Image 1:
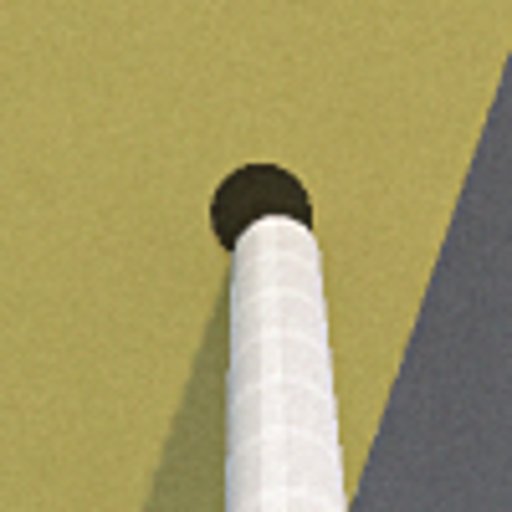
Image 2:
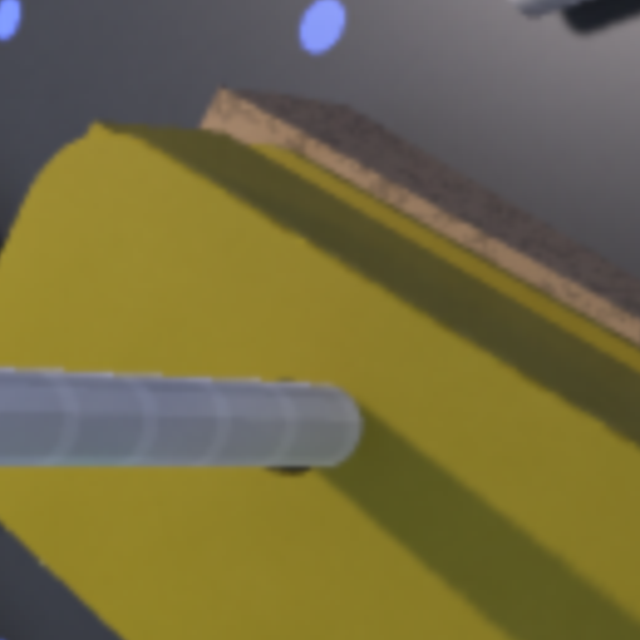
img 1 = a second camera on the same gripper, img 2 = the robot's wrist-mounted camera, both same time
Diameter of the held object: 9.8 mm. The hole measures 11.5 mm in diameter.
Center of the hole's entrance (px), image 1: (260, 219)
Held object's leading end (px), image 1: (275, 263)
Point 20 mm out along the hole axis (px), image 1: (248, 270)
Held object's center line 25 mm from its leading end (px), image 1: (278, 339)
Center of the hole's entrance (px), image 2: (286, 428)
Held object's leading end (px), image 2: (320, 425)
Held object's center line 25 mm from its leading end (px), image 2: (186, 422)
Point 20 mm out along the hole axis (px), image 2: (174, 435)
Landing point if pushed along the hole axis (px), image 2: (323, 425)
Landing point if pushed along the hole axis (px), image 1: (276, 262)
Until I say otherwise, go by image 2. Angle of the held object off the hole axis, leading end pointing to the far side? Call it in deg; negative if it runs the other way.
3
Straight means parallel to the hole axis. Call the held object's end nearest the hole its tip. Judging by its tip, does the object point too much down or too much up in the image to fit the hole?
down
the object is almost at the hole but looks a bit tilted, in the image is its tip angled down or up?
its tip is angled down.
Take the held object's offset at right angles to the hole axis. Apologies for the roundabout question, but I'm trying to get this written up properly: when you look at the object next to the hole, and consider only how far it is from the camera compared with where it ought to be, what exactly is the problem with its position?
It's too close to the camera
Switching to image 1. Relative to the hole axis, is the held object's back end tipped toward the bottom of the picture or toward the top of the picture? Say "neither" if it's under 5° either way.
neither
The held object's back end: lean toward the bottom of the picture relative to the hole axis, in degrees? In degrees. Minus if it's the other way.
1
